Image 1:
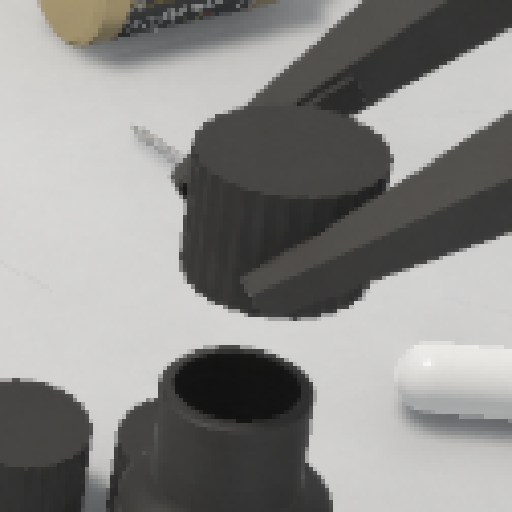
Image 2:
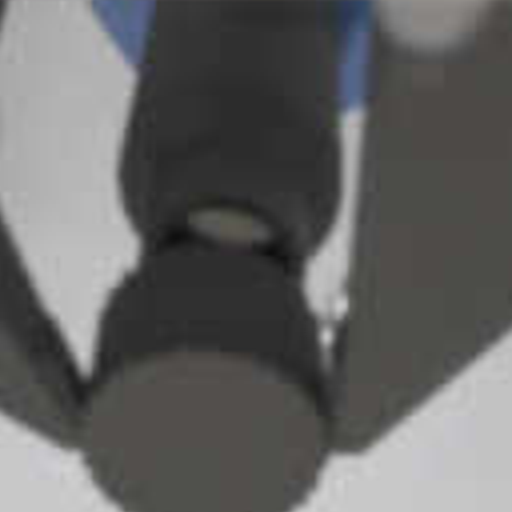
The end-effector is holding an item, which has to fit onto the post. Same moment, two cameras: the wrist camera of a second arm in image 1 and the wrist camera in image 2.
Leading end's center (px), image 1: (274, 268)
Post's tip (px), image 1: (236, 385)
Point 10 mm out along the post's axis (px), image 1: (242, 333)
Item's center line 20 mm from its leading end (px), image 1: (291, 153)
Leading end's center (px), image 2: (210, 345)
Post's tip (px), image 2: (221, 276)
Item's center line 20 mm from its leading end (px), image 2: (204, 449)
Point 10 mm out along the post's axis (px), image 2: (217, 318)
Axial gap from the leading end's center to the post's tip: 21.4 mm
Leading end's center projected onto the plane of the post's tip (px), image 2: (220, 251)
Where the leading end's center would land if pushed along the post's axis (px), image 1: (260, 382)
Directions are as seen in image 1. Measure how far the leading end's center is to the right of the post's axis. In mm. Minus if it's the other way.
3.8
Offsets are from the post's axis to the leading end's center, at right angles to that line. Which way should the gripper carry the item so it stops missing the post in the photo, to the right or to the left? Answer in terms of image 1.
It should carry it to the left.
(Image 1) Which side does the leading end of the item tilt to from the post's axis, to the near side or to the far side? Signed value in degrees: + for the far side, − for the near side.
1
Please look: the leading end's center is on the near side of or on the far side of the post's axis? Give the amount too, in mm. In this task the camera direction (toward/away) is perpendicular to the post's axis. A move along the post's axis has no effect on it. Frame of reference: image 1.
Far side, 1.7 mm
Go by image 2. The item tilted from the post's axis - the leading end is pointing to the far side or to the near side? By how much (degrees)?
Far side, 1 degree
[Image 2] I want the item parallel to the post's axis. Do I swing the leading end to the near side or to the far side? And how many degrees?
Near side, 1 degree
